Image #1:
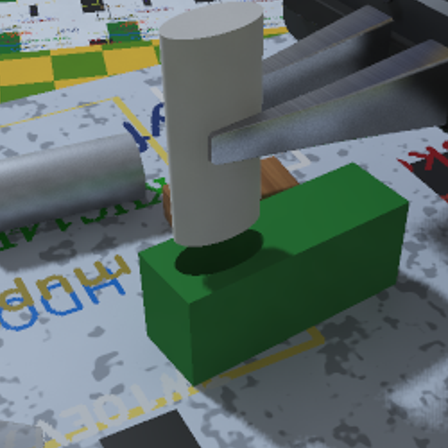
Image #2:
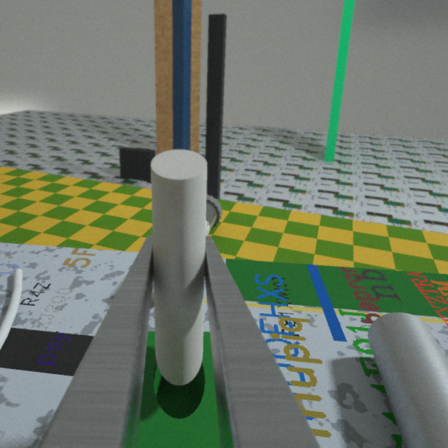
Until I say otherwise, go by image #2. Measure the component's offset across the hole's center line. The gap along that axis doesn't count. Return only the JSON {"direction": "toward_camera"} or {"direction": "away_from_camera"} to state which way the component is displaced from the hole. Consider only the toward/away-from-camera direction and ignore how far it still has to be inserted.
{"direction": "away_from_camera"}
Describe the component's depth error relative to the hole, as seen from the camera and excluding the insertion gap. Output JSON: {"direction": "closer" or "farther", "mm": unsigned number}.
{"direction": "farther", "mm": 0.8}
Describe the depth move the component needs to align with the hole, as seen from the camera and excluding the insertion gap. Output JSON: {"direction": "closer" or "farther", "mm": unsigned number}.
{"direction": "closer", "mm": 0.8}
